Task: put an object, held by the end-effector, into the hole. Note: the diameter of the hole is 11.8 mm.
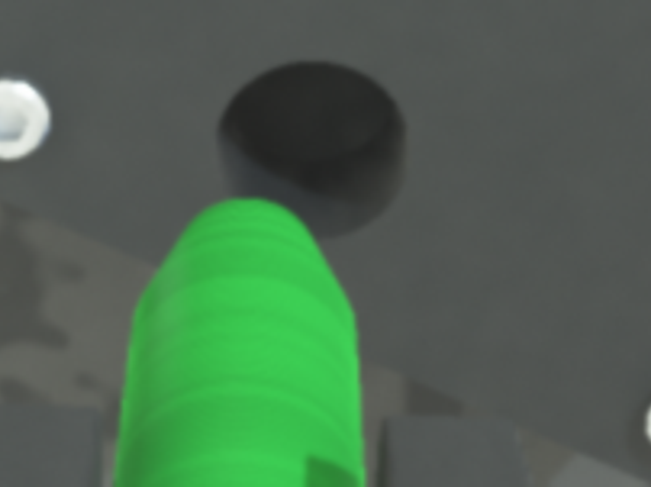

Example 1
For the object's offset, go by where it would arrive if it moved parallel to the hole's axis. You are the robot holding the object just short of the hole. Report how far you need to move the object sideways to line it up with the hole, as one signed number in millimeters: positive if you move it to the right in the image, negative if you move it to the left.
+3.8 mm
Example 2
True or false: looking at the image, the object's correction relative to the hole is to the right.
True
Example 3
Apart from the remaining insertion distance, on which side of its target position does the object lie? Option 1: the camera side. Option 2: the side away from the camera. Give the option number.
2
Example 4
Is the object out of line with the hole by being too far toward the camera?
No
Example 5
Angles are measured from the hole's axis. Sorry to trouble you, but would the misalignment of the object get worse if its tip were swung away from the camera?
No
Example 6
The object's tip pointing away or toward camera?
toward
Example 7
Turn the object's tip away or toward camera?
away
